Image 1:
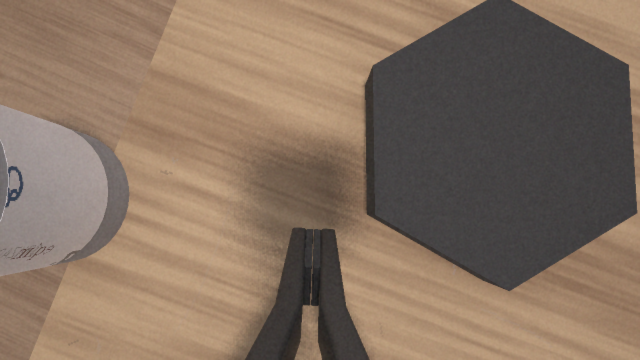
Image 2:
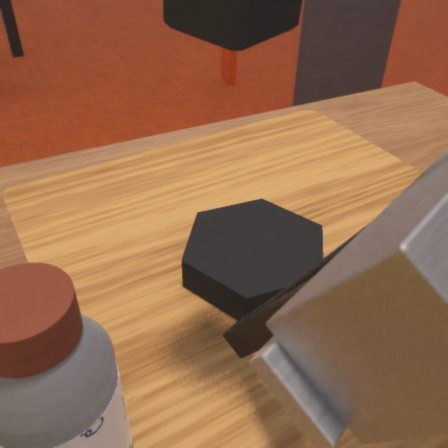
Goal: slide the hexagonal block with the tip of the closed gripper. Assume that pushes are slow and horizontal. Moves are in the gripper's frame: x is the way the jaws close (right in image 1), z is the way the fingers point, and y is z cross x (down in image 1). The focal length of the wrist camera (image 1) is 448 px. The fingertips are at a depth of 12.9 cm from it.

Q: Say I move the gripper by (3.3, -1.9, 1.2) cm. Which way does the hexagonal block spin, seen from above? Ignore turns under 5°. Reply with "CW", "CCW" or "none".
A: none

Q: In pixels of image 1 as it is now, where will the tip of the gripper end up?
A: (428, 173)

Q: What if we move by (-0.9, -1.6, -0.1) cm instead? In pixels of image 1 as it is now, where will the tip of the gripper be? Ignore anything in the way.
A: (280, 200)

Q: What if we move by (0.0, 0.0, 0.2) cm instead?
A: (313, 242)
